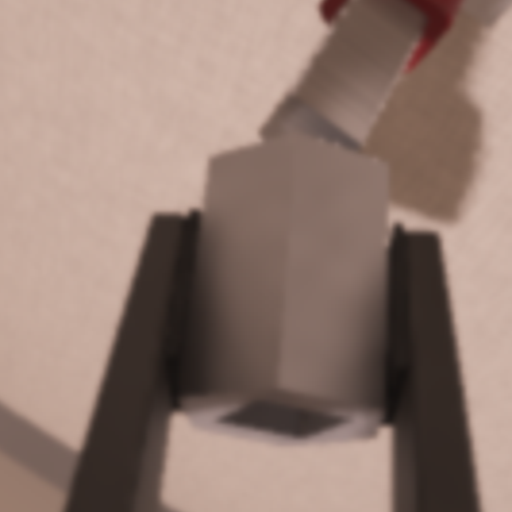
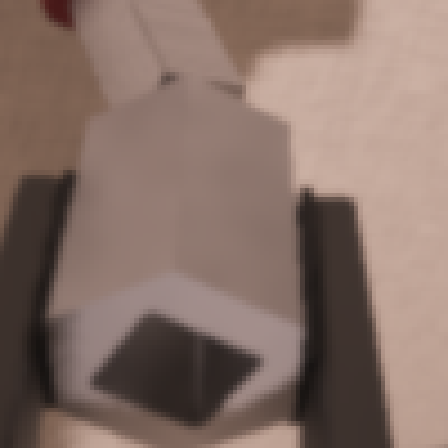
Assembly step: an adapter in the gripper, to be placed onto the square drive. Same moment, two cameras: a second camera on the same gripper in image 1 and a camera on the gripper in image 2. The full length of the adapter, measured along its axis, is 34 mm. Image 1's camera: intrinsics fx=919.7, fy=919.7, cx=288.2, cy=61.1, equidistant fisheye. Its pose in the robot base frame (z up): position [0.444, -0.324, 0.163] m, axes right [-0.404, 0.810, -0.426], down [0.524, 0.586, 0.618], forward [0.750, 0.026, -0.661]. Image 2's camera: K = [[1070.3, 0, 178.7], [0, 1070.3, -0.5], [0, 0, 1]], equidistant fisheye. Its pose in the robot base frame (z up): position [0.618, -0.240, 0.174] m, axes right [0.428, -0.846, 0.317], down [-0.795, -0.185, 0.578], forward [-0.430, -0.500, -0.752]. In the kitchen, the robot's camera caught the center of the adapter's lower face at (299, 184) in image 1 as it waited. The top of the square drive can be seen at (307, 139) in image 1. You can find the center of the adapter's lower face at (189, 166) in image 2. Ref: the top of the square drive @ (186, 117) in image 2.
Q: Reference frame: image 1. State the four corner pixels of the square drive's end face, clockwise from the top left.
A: (289, 91), (363, 145), (324, 183), (255, 134)
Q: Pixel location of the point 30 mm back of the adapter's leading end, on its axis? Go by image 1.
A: (284, 393)
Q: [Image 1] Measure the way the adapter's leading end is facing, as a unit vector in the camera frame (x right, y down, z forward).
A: [0.06, -0.79, 0.61]
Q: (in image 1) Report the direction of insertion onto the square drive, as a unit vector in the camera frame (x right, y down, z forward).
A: [0.43, -0.62, 0.66]
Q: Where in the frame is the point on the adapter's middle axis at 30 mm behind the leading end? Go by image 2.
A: (176, 346)
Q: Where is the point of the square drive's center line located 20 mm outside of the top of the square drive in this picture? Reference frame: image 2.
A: (242, 231)
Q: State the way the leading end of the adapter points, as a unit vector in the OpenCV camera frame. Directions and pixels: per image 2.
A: [0.05, -0.47, 0.88]
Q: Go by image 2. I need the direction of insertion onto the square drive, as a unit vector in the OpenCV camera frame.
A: [-0.32, -0.58, 0.75]
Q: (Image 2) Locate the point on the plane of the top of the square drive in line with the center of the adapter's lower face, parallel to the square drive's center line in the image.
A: (168, 122)
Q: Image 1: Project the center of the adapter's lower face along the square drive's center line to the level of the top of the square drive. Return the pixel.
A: (323, 144)
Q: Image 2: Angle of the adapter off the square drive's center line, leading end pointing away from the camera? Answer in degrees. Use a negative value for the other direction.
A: +16
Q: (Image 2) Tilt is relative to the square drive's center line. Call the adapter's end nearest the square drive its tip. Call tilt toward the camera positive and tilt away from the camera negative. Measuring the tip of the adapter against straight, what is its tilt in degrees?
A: -16°
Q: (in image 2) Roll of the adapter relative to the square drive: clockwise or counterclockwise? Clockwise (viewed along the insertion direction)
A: Clockwise
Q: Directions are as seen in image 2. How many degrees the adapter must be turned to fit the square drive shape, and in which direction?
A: 4° counterclockwise
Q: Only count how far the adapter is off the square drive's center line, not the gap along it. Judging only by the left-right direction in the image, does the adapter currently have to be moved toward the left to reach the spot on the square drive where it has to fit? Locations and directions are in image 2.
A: No
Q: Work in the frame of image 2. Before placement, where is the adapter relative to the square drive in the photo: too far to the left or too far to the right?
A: It's too far to the left.
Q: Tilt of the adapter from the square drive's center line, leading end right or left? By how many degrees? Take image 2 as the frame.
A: Right, 17°
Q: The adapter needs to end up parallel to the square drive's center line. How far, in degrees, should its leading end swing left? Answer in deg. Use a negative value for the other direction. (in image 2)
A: +17
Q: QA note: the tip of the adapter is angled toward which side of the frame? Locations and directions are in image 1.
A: Left
